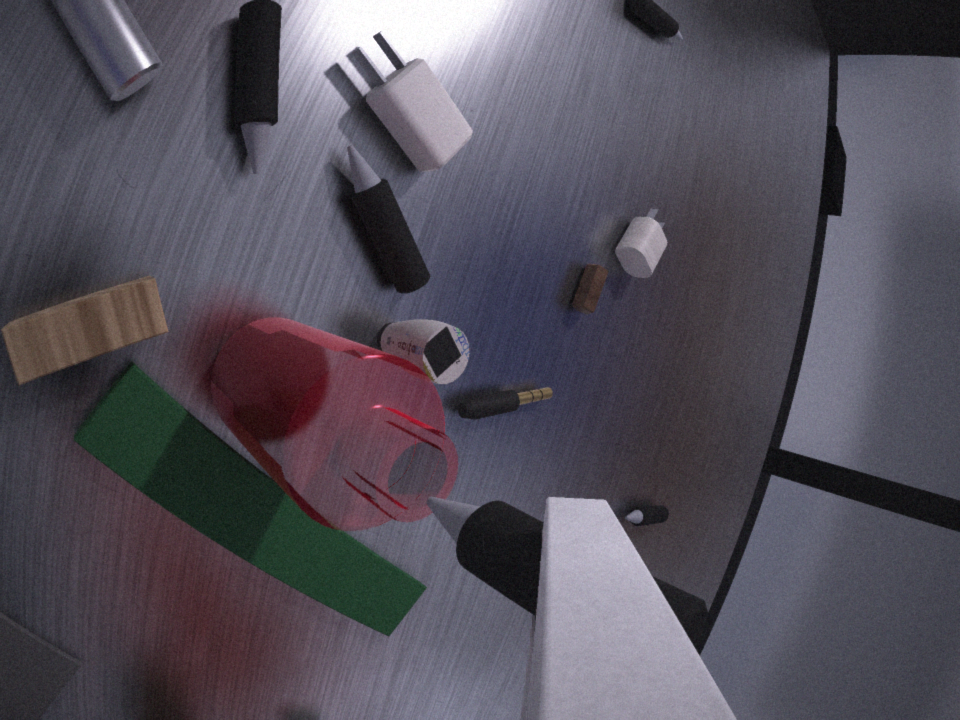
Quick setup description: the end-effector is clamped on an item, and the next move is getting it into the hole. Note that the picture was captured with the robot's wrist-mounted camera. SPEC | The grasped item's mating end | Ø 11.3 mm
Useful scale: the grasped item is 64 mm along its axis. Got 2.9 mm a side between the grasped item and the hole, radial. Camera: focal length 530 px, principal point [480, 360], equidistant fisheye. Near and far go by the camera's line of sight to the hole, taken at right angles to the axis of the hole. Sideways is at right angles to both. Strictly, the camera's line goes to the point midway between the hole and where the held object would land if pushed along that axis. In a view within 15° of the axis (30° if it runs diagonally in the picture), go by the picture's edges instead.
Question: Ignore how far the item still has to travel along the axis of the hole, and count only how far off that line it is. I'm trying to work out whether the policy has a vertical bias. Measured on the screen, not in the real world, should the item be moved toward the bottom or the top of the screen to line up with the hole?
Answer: Top
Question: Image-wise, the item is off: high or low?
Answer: Low
